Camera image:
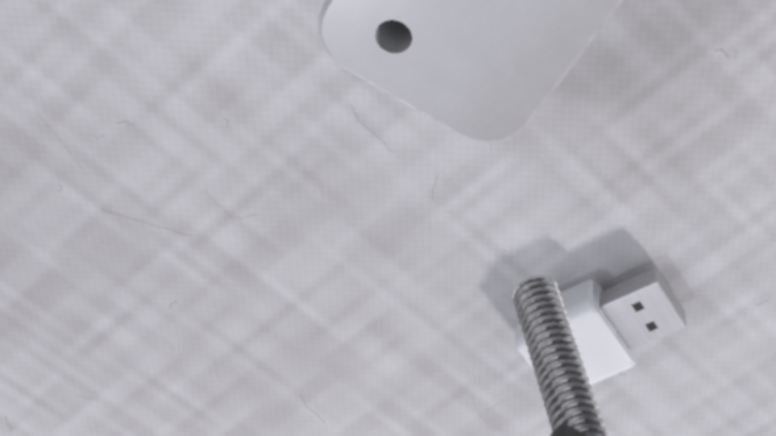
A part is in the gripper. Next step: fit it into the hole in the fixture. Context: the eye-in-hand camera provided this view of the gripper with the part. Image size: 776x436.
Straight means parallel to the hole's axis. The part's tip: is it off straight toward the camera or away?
Toward, by 6°.

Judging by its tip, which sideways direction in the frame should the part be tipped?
Right

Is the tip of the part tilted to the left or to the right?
The tip is tilted to the left.

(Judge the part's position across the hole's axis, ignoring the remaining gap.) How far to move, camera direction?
0.7 mm toward the camera.

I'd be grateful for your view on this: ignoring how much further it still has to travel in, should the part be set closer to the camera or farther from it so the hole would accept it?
closer

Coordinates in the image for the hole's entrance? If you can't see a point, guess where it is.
x=393, y=36

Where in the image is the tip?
x=534, y=290

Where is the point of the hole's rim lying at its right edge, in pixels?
x=411, y=41

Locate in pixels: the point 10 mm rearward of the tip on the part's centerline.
x=558, y=365

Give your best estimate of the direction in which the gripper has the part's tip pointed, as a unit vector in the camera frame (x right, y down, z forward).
[-0.30, -0.60, 0.74]

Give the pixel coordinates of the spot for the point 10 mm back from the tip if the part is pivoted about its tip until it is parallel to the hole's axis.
x=527, y=355

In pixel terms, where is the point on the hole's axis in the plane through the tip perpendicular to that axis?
x=309, y=234

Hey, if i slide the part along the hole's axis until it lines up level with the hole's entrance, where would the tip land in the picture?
x=554, y=81

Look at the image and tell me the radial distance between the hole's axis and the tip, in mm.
24.0
